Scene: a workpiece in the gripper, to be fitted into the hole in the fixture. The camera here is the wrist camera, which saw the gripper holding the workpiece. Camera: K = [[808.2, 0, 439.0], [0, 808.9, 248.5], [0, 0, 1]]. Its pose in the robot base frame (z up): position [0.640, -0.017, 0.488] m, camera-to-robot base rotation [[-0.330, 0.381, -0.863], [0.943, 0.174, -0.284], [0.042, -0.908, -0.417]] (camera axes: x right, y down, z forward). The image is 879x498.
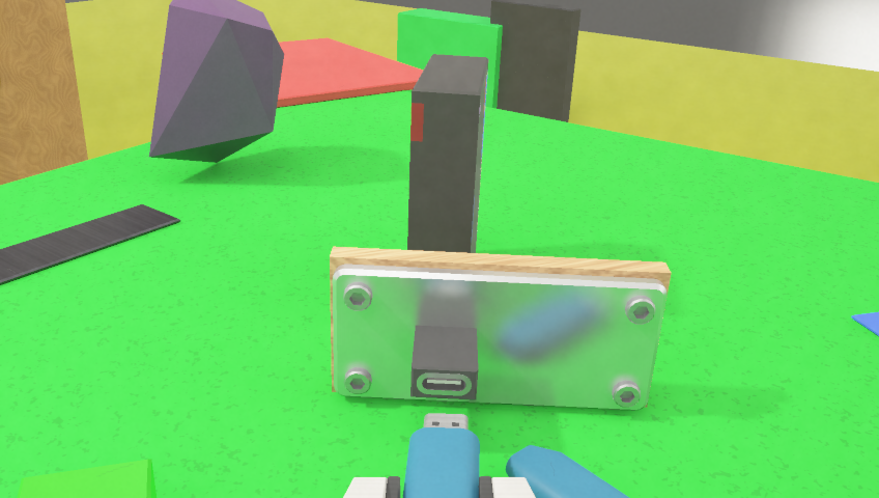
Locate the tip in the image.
[446, 418]
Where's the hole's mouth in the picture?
[444, 384]
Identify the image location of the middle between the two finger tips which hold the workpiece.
[439, 492]
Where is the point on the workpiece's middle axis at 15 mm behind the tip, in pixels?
[442, 473]
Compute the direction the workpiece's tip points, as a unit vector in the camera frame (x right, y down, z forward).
[0.05, -0.44, 0.90]
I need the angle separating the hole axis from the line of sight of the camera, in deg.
34°
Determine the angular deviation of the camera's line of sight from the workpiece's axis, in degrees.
38°
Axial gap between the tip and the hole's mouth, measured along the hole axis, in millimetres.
7.3 mm
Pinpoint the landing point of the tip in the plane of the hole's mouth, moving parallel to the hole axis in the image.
[446, 395]
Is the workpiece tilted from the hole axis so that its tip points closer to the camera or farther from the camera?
Closer
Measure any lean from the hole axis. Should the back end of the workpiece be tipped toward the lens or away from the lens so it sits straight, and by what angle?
Toward the lens, 2°
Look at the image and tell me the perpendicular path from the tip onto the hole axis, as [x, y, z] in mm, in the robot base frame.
[0.2, -0.6, 2.7]
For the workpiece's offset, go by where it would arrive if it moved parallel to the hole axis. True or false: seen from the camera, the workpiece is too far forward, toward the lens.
False
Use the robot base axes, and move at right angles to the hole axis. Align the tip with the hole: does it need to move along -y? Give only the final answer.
Yes
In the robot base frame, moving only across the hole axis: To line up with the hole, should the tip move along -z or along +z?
+z
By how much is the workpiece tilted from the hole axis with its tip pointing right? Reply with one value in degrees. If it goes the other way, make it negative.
1
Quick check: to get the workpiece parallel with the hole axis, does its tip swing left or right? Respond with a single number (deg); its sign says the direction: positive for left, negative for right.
1
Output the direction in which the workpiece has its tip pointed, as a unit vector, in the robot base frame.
[-0.96, -0.29, 0.03]
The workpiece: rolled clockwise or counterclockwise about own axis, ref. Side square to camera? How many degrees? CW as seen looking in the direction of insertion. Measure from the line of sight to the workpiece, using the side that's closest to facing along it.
Counterclockwise, 3°
